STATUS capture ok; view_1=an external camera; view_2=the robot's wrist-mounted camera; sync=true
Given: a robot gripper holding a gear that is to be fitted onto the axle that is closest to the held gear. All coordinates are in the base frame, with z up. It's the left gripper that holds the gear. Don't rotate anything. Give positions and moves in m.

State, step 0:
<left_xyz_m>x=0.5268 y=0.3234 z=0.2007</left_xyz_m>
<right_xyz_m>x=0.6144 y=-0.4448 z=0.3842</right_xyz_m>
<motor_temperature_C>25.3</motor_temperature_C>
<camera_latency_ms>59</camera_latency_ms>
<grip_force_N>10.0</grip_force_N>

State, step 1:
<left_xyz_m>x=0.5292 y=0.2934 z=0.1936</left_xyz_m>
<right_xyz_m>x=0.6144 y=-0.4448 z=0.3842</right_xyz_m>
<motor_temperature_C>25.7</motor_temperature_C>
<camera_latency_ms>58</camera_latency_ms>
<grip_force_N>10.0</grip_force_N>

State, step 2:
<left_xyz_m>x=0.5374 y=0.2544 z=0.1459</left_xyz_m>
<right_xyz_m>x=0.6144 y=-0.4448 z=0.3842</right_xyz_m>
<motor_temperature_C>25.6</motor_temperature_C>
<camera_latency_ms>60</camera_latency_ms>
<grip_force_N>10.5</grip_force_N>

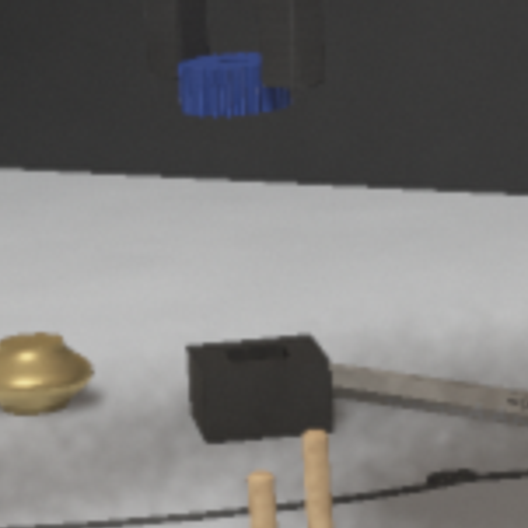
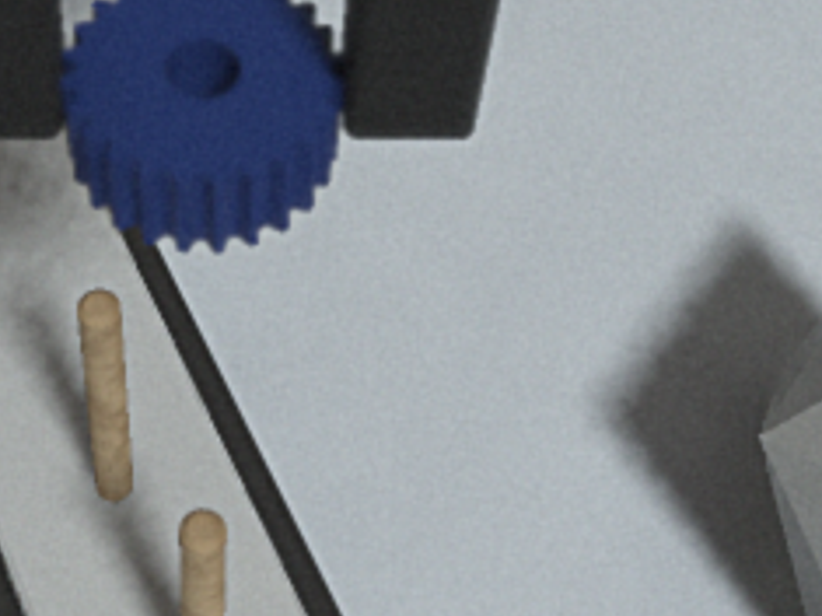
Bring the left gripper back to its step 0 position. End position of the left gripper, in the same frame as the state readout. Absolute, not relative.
x=0.5268 y=0.3234 z=0.2007

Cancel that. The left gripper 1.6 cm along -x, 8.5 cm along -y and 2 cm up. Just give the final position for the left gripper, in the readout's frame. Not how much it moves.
x=0.5214 y=0.1694 z=0.1659
